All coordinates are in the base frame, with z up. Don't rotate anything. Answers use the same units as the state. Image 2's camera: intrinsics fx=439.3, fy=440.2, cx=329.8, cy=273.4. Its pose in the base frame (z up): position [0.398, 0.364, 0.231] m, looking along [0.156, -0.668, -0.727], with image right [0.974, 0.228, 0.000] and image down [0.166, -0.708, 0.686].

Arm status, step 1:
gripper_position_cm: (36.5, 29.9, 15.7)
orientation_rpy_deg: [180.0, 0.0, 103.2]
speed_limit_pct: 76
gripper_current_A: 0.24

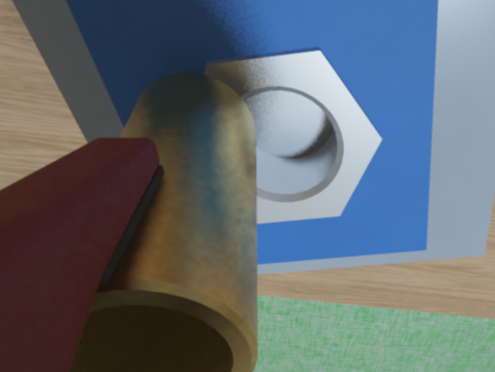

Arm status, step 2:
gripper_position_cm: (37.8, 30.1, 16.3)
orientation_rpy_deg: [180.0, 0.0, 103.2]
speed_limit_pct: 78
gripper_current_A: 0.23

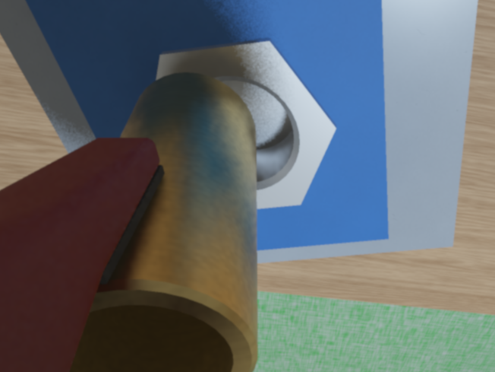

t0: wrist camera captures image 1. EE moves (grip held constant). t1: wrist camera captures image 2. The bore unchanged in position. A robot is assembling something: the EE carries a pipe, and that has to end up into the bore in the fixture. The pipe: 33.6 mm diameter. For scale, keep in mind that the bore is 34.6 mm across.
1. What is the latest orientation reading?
[180.0, 0.0, 103.2]
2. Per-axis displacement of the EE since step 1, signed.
(1.3, 0.2, 0.6)
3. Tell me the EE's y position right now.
30.1 cm
